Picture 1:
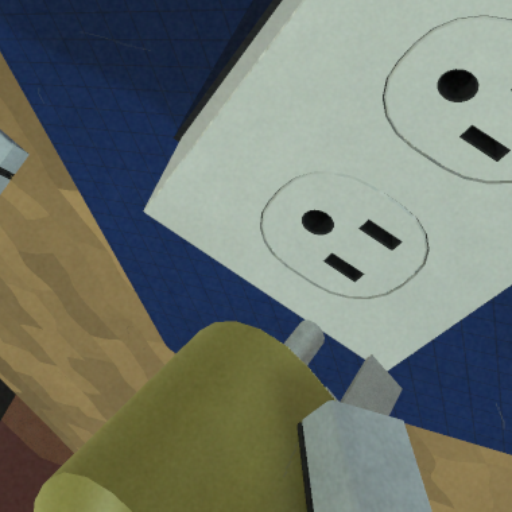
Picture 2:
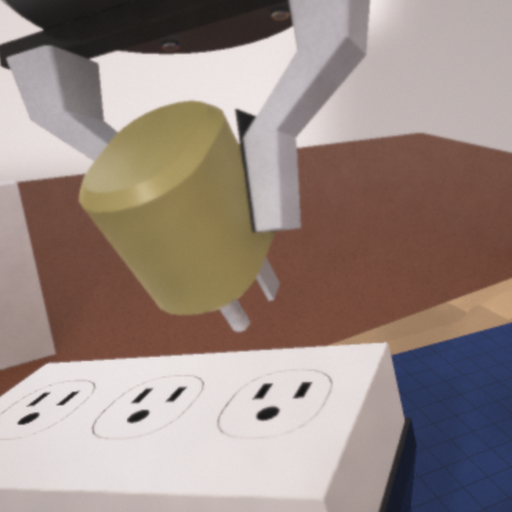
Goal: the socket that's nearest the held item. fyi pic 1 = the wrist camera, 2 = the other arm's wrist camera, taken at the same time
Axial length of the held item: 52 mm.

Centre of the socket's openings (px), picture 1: [341, 238]
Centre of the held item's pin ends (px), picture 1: [338, 361]
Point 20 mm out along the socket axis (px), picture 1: [332, 318]
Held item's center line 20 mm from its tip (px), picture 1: [280, 448]
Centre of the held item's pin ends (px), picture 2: [248, 308]
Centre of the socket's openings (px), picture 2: [276, 400]
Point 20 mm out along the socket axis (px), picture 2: [256, 337]
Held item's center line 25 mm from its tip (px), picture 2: [205, 238]
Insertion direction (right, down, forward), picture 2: [0.21, 0.91, 0.35]
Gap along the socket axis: 28 mm
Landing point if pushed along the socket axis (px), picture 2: [275, 398]
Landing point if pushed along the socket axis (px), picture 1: [348, 239]

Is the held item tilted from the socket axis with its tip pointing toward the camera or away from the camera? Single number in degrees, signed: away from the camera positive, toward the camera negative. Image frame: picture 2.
+20.4

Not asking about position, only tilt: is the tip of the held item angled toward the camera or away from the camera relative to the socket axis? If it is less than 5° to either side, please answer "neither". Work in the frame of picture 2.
Away

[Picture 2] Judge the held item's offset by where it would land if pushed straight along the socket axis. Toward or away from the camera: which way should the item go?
Toward the camera

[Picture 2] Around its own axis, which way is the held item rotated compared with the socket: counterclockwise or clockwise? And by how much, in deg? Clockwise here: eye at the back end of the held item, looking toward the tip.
0.1° counterclockwise

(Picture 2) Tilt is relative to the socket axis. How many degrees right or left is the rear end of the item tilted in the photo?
10.9° left.

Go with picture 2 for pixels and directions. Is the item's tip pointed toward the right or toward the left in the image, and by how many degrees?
Toward the right, 10.9°

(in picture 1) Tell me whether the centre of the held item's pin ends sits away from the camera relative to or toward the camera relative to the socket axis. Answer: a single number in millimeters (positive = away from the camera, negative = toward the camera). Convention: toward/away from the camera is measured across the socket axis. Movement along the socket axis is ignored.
0
